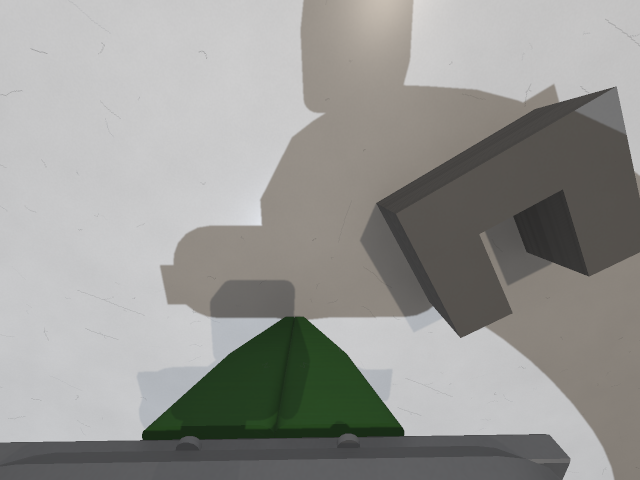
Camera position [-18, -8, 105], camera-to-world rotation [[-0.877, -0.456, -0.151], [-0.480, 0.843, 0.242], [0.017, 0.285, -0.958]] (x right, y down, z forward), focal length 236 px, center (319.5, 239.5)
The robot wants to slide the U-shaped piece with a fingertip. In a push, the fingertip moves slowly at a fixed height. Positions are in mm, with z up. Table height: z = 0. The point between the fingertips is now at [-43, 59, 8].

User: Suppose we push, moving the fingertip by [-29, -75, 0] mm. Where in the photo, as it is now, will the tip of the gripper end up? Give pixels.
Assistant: [435, 217]

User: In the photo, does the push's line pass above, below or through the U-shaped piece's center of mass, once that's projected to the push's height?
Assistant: Above it

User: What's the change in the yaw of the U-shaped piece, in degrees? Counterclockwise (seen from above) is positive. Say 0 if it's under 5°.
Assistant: -10

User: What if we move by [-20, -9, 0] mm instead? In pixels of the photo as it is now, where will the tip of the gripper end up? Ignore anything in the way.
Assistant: [340, 327]
